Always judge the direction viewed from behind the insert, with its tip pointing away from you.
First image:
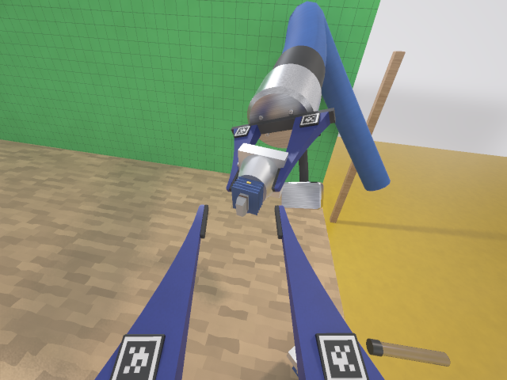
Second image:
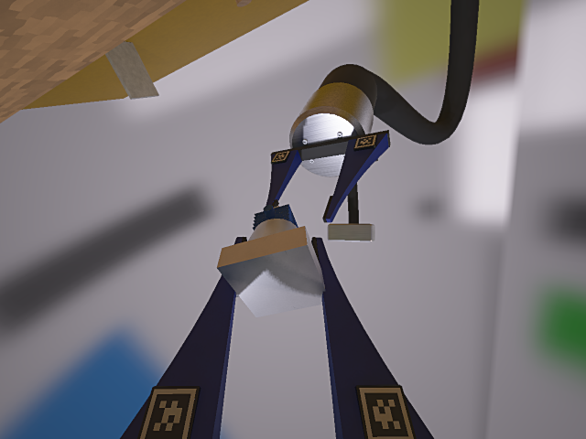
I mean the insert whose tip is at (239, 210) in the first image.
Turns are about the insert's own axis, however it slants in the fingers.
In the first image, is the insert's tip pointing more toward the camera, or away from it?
toward
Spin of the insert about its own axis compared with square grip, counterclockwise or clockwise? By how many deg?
20.0 degrees counterclockwise
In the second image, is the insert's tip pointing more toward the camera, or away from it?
away
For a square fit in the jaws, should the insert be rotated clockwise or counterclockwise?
clockwise
